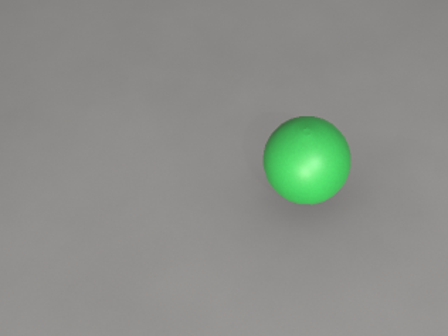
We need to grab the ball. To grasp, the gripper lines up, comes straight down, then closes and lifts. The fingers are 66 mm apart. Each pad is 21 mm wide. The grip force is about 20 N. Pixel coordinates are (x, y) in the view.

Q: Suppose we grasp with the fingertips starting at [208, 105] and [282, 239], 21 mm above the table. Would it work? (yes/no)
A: no
